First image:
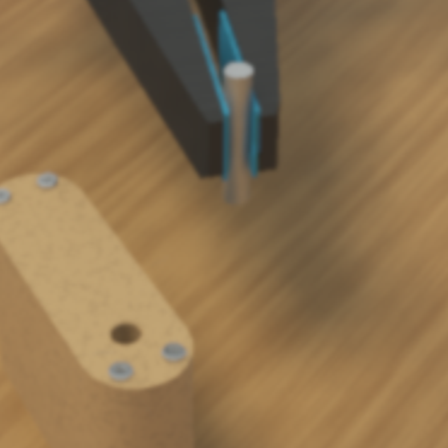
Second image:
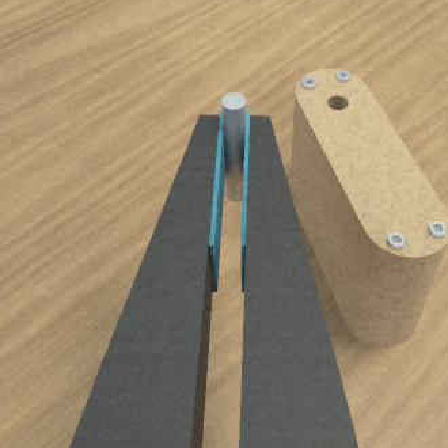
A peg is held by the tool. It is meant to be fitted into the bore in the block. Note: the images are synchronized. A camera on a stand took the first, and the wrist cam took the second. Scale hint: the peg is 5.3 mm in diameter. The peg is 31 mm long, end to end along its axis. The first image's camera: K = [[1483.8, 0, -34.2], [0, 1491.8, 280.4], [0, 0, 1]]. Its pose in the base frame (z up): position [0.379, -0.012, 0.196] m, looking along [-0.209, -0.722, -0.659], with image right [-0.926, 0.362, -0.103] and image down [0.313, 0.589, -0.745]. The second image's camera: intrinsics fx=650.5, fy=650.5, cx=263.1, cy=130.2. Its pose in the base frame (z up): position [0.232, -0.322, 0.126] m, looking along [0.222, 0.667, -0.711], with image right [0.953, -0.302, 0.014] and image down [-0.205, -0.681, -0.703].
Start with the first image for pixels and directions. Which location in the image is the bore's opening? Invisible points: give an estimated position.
(125, 332)
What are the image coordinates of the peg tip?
(235, 196)
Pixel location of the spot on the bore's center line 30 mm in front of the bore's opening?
(120, 209)
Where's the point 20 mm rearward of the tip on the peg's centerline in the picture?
(237, 117)
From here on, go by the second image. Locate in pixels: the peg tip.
(236, 193)
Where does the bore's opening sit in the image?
(337, 102)
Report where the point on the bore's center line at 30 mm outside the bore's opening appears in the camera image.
(348, 15)
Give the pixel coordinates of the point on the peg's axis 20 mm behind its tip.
(234, 136)
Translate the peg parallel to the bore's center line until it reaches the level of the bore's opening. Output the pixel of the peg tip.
(236, 196)
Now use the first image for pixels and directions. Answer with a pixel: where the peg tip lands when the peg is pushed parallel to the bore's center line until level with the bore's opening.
(235, 201)
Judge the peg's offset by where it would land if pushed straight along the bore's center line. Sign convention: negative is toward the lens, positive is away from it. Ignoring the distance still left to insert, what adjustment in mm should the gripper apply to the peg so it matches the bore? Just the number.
-38.9
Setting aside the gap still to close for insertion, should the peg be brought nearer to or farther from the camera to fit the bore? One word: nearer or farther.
nearer
